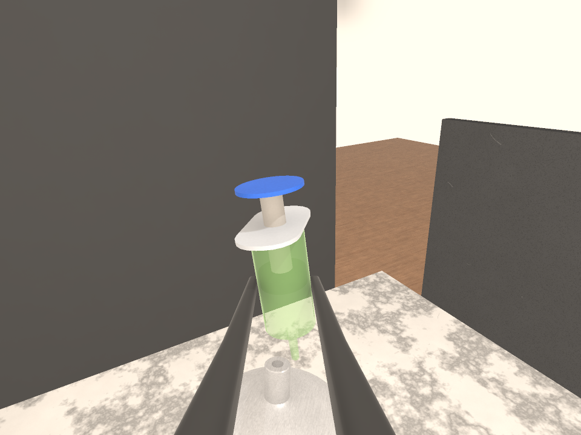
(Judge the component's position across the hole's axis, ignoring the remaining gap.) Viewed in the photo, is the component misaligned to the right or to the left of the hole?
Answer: Right
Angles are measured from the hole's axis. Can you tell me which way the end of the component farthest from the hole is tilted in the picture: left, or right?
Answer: Left
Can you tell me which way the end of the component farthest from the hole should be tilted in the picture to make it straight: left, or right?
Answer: Right
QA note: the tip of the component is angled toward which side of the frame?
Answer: Right
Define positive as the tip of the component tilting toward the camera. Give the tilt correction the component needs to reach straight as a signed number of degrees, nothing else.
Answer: 5
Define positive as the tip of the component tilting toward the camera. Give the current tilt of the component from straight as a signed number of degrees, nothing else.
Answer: -5
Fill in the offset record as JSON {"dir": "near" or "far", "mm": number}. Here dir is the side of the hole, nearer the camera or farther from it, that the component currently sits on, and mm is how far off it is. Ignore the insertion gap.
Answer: {"dir": "far", "mm": 2.2}
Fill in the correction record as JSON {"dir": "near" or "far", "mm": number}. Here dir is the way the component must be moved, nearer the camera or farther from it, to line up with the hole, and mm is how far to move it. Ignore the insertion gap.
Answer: {"dir": "near", "mm": 2.2}
